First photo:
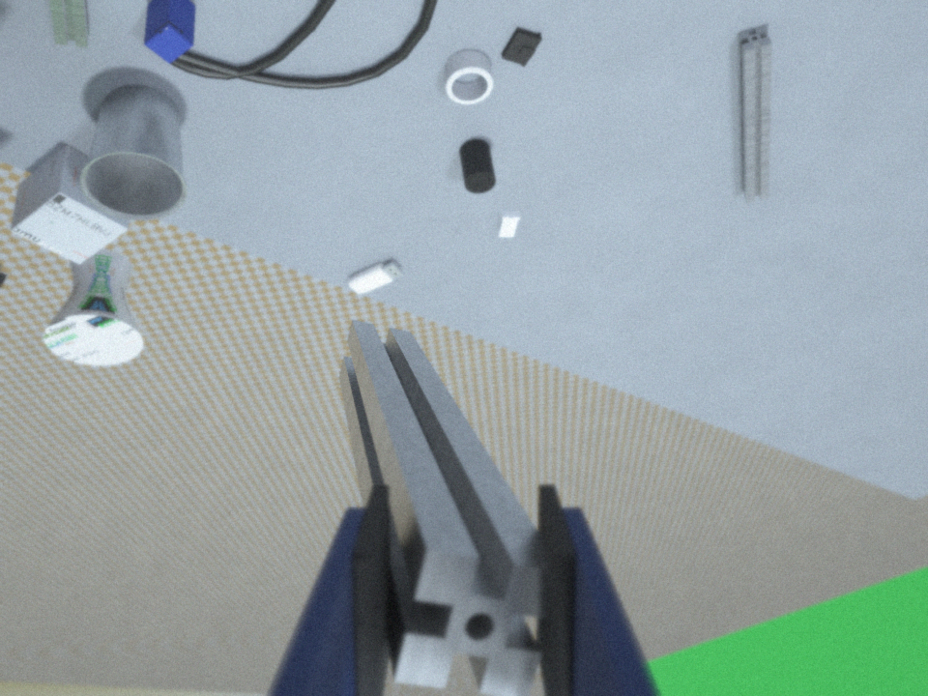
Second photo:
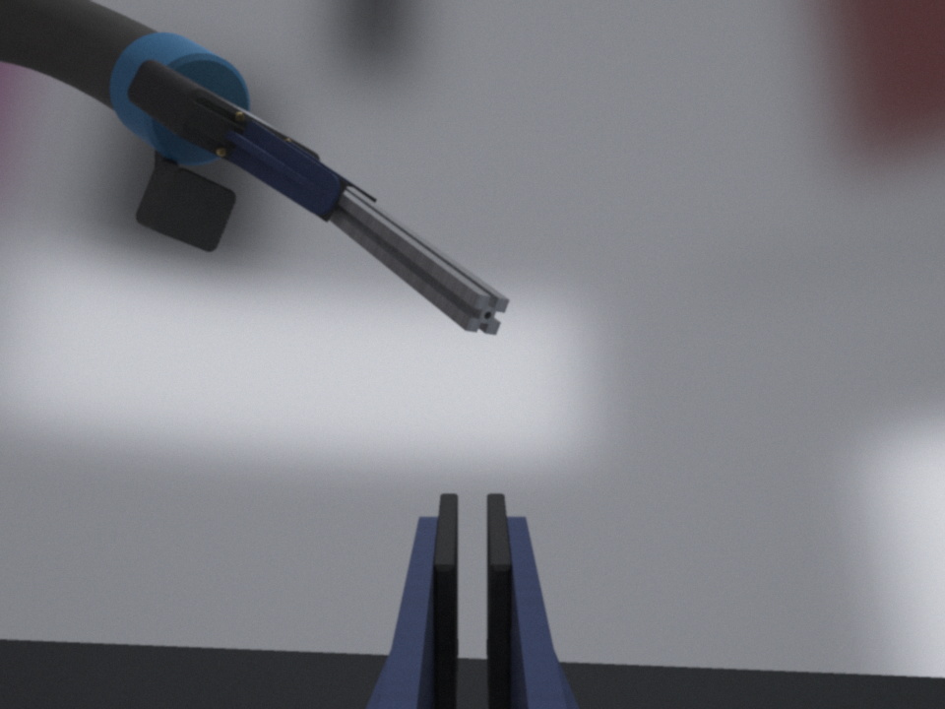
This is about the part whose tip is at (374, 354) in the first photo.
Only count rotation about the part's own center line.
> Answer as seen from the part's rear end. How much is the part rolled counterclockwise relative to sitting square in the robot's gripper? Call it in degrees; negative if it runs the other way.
-14
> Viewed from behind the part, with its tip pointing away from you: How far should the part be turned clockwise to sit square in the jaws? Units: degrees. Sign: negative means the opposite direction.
-14
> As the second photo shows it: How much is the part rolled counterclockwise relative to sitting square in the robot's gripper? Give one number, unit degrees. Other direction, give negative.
14
